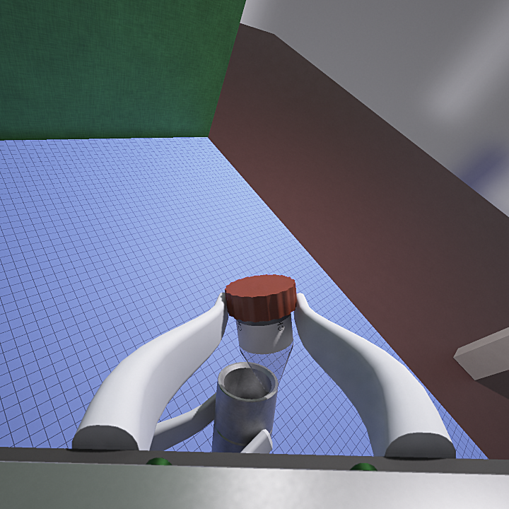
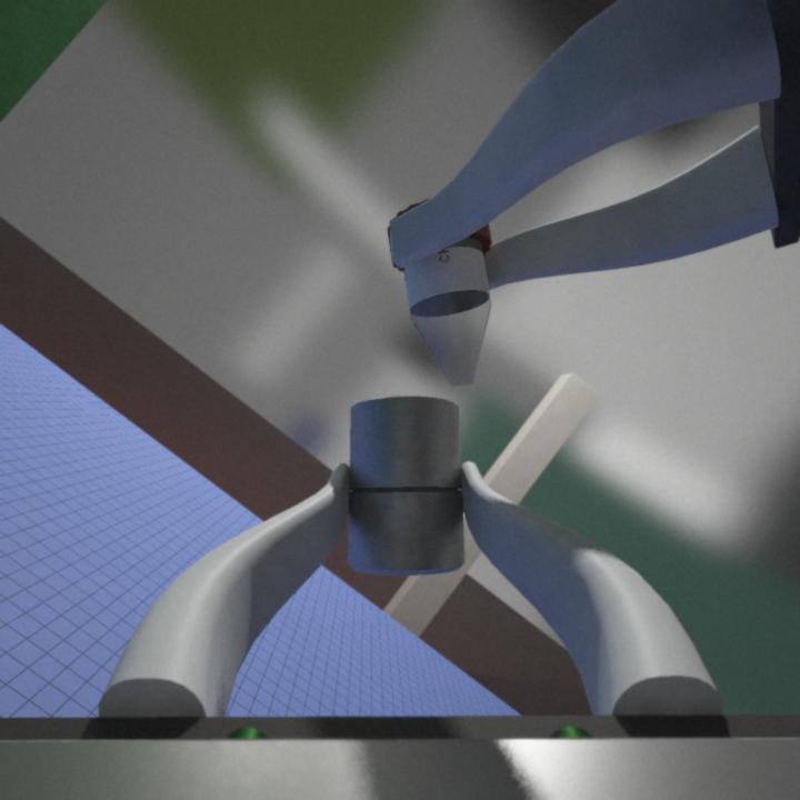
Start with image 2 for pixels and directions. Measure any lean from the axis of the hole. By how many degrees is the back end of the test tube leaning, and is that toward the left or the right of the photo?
7°, toward the left.
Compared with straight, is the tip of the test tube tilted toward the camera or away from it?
The tip is tilted 10° away from the camera.
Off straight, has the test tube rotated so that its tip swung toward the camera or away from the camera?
Away from the camera
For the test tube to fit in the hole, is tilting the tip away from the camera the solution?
No
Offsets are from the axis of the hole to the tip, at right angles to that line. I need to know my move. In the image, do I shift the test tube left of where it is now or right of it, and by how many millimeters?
Left of it, 19.6 mm
